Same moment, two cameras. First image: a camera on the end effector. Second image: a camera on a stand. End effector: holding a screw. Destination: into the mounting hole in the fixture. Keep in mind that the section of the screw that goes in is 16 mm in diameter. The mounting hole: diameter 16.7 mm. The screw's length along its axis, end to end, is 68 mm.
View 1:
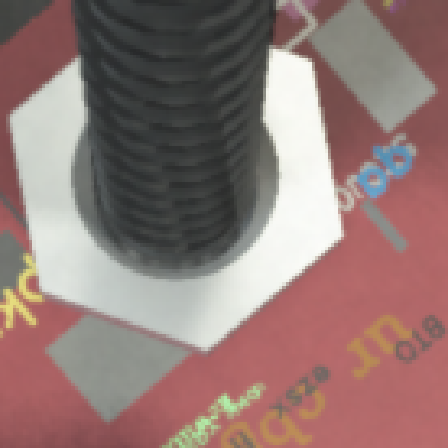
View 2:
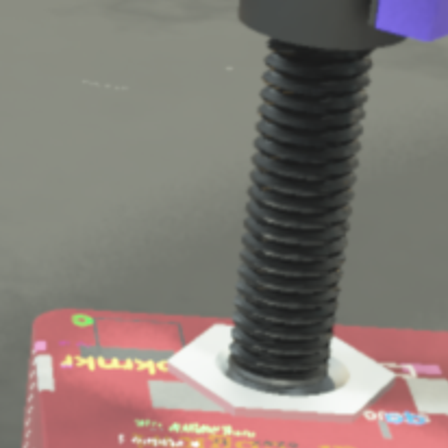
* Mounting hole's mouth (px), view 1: (175, 176)
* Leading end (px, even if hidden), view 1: (174, 187)
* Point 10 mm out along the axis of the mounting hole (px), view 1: (175, 109)
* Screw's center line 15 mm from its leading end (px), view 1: (174, 82)
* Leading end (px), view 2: (277, 368)
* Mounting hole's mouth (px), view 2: (282, 367)
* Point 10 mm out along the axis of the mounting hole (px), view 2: (290, 308)
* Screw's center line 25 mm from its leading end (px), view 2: (297, 216)
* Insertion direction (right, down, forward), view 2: [-0.06, 0.91, 0.41]
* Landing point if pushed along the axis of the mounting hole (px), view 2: (277, 369)
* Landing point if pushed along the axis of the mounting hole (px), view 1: (174, 188)
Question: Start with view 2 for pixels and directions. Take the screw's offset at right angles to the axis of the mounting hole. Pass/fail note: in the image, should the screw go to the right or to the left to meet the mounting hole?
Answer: To the right
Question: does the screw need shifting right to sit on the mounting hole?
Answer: yes
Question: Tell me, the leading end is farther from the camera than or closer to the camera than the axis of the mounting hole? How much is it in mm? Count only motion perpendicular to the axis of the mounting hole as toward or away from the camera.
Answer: 0.9 mm closer
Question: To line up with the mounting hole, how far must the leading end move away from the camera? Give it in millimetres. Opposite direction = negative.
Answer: 0.9
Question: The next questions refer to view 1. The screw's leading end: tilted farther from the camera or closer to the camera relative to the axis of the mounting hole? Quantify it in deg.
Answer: 0.1° closer
